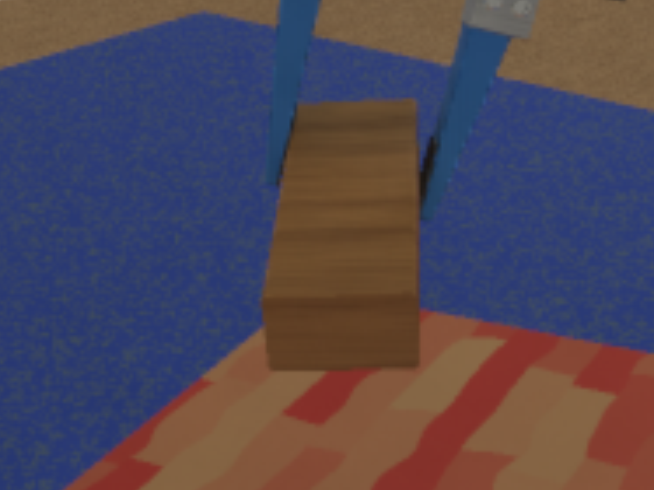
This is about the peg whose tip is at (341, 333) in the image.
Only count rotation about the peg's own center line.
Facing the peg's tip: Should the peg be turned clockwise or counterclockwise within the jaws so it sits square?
clockwise

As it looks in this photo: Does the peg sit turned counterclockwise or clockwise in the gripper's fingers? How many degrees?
counterclockwise, 17.5°
